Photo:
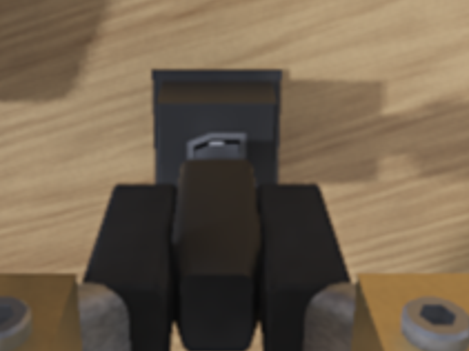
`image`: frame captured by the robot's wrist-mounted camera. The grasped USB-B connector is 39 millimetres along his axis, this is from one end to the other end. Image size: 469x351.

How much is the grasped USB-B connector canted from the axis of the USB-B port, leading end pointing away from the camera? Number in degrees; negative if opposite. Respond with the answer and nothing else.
0
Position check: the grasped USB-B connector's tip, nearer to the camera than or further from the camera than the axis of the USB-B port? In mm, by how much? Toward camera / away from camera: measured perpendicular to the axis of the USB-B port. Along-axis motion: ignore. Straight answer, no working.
0.0 mm
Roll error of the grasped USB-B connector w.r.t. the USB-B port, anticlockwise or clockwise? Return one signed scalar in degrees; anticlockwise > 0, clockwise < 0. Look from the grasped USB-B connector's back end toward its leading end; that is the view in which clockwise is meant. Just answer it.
0
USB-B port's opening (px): (216,161)
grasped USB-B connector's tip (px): (216,165)
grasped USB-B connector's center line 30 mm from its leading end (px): (216,268)
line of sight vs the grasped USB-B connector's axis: 25 degrees
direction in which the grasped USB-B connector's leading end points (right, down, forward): [0.00, -0.31, 0.95]
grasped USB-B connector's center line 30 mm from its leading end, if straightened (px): (216,268)
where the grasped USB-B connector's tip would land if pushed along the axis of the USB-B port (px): (216,161)
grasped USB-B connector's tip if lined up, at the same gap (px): (216,165)
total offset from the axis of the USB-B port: 0.0 mm
